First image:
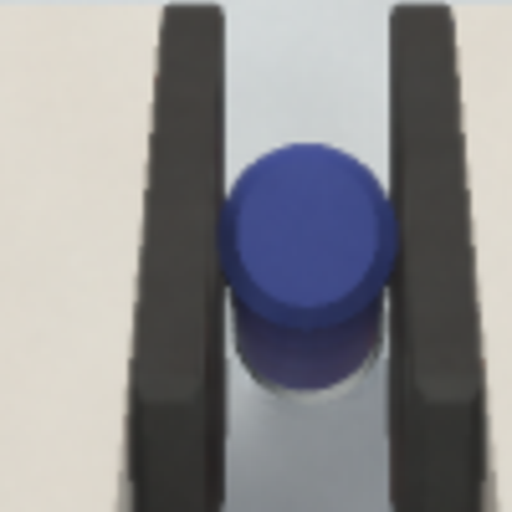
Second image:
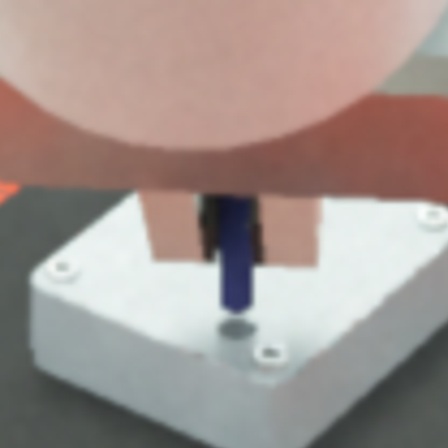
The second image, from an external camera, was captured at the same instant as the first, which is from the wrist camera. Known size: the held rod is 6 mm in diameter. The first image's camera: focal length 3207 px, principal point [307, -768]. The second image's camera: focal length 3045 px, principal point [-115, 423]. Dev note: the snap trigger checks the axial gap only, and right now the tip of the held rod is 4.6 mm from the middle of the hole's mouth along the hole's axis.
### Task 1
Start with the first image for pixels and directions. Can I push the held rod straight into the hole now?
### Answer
Yes. It's lined up and straight, so push it straight in.
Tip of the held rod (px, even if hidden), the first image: [307, 315]
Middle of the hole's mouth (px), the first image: [308, 319]
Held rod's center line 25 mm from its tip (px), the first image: [307, 244]
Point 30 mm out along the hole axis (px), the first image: [308, 236]
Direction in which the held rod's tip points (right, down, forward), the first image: [0.00, 0.41, 0.91]
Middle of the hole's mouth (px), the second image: [236, 326]
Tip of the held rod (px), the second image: [236, 306]
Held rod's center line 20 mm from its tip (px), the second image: [238, 211]
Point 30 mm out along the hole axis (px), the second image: [239, 184]
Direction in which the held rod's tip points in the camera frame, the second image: [0.06, 0.79, 0.61]
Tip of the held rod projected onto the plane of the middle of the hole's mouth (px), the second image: [236, 327]
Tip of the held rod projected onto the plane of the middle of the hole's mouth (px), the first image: [307, 326]
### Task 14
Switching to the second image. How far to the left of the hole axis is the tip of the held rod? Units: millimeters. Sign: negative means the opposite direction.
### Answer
0.1
